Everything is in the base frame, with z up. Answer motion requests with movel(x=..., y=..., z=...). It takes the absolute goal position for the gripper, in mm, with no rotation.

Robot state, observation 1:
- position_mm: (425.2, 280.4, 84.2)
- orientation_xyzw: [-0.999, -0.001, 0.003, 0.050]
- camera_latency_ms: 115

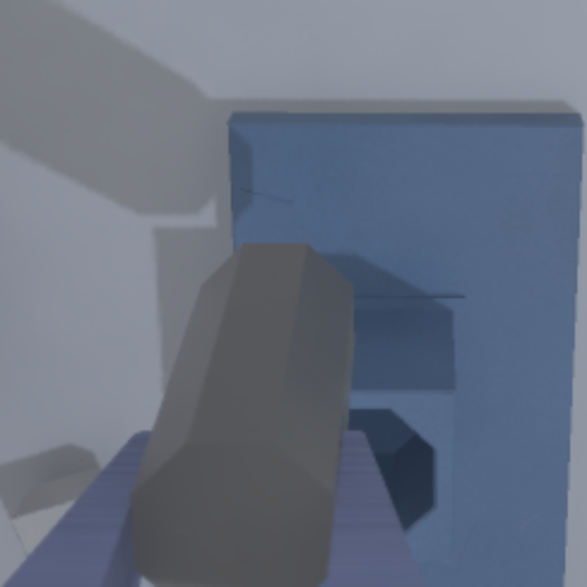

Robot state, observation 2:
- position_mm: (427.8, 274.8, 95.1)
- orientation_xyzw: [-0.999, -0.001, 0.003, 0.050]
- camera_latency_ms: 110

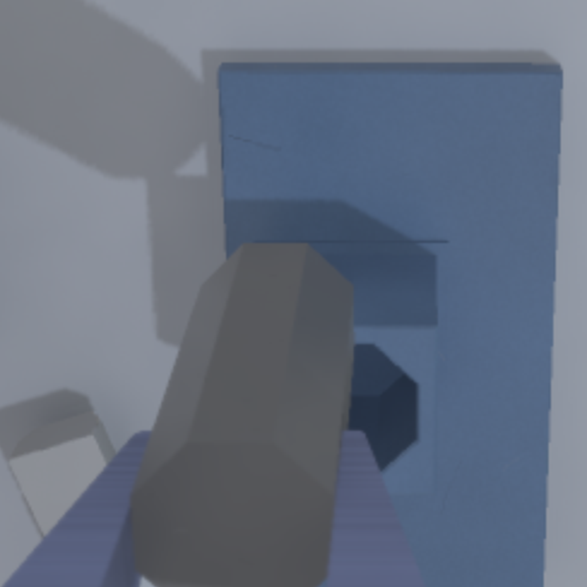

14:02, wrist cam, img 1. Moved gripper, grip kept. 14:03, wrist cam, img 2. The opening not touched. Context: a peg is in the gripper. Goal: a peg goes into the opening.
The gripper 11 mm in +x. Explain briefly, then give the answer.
Now at (427.8, 274.8, 95.1)
Move by (11.0, 0.0, 0.0)
x: 427.8 + 11.0 = 438.8
y: 274.8 + 0.0 = 274.8
z: 95.1 + 0.0 = 95.1
Final answer: movel(x=438.8, y=274.8, z=95.1)

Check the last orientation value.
[-0.999, -0.001, 0.003, 0.050]

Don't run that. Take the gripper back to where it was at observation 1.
movel(x=425.2, y=280.4, z=84.2)
